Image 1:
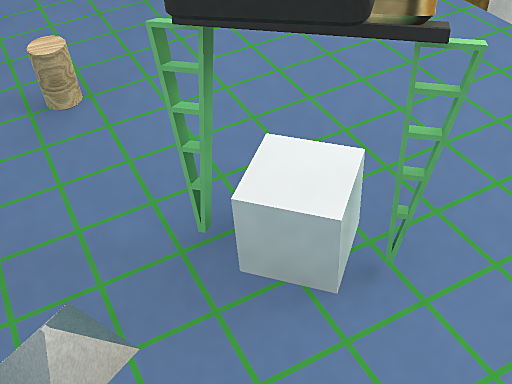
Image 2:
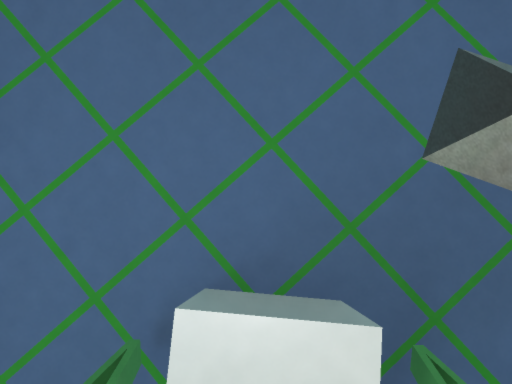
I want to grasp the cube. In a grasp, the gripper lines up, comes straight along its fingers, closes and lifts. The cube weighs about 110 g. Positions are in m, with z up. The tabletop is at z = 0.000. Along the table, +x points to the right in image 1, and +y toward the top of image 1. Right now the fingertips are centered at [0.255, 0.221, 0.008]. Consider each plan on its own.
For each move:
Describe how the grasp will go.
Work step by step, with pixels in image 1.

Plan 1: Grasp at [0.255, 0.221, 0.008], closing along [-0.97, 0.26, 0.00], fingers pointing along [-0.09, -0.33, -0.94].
Open fingertips: [208, 229] and [385, 256]
Their height above the table: 0.008 m
Way in: clear.
The fingers overlap it by 0.045 m from their tips.
Width at the pads: 0.049 m
Once gripped, the pads press on it head-on.
Weight: about 110 g
Center of mass: [301, 211]
The pads can hold that.
Answer: It's held firmly, and lifts cleanly.

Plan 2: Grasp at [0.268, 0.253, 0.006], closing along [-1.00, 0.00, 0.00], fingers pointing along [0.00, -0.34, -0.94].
Open fingertips: [232, 204] and [399, 197]
Their height above the table: 0.006 m
Way in: clear.
The fingers overlap it by 0.025 m from their tips.
They meet a corner or a slope.
That's too steep for friction to hold.
Answer: It slips out as the fingers close.

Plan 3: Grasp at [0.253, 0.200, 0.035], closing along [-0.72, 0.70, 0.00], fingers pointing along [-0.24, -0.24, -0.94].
Open fingertips: [220, 191] and [373, 290]
Their height above the table: 0.035 m
Way in: clear.
The fingers overlap it by 0.017 m from their tips.
They meet a corner or a slope.
That's too steep for friction to hold.
Answer: It slips out as the fingers close.

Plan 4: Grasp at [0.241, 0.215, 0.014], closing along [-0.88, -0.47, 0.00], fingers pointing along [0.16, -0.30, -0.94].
Open fingertips: [180, 281] and [343, 210]
Their height above the table: 0.014 m
Way in: a finger hits the cube at [334, 145].
Answer: A finger hits the cube on the way in.

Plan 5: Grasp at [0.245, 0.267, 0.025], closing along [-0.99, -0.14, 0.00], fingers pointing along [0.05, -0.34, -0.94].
Open fingertips: [187, 170] and [353, 147]
Their height above the table: 0.025 m
Way in: clear.
Between the pads: nothing. They close 0.005 m to the side of it.
Answer: The fingers miss it, and close on air.
